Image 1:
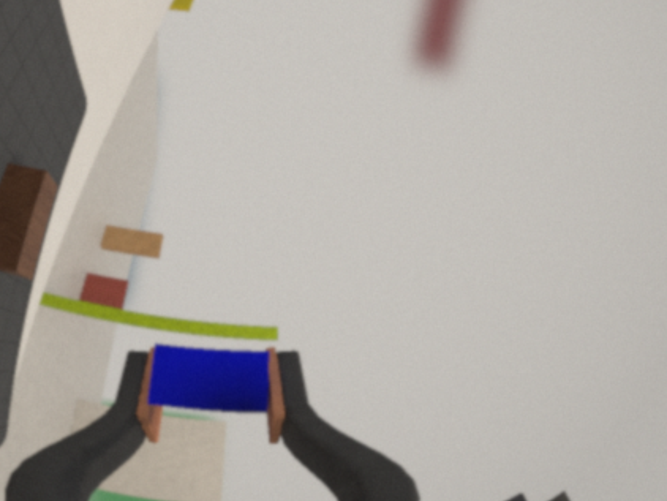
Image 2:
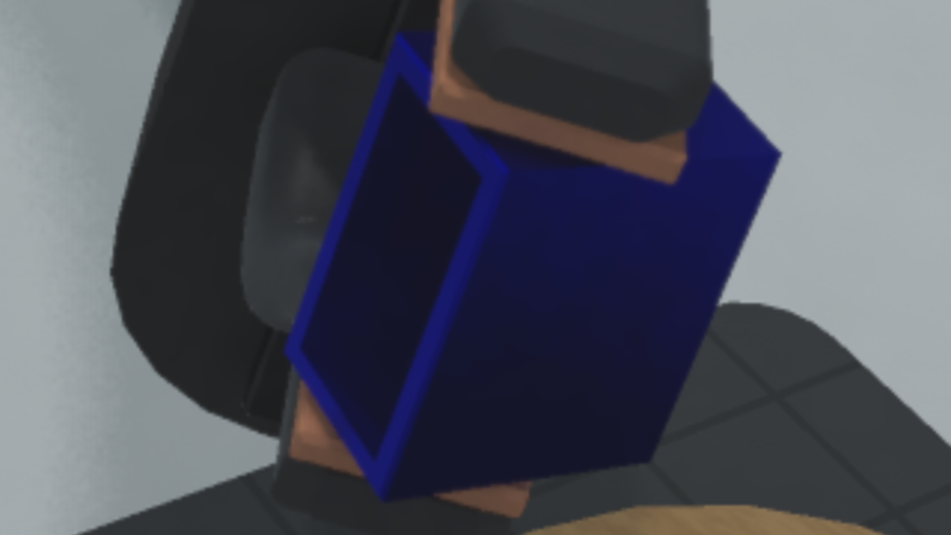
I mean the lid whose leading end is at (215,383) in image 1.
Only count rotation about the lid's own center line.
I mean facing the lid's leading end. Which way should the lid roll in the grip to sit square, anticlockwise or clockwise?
clockwise
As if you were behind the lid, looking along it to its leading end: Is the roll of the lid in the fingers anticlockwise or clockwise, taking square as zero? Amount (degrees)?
clockwise, 4.2°
